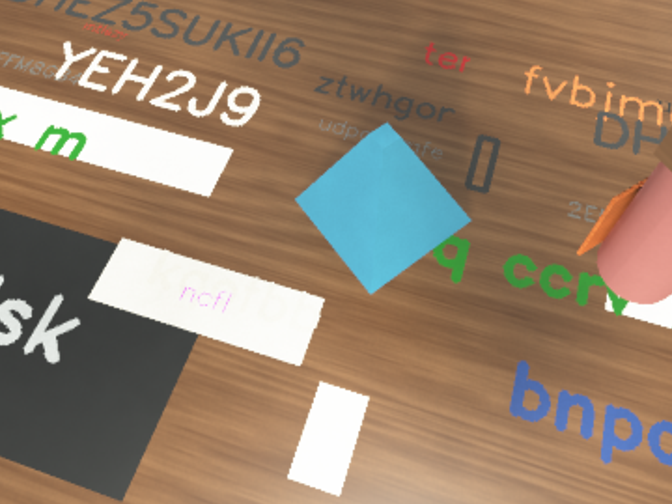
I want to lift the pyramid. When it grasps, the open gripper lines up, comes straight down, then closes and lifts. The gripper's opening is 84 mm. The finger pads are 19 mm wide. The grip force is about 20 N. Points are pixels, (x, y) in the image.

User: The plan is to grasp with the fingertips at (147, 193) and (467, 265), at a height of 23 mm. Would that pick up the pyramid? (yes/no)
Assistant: no
